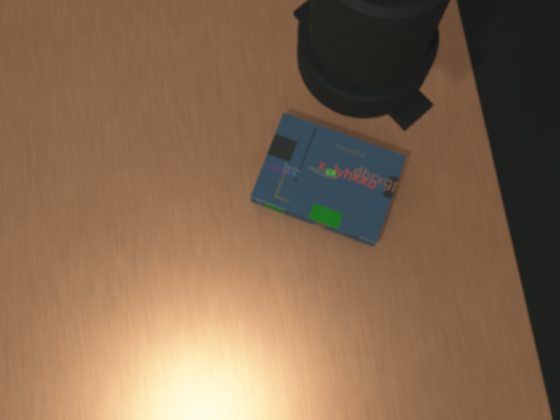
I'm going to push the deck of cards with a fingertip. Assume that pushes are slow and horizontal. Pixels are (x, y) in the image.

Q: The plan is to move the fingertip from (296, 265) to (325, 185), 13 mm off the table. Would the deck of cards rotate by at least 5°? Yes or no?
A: No
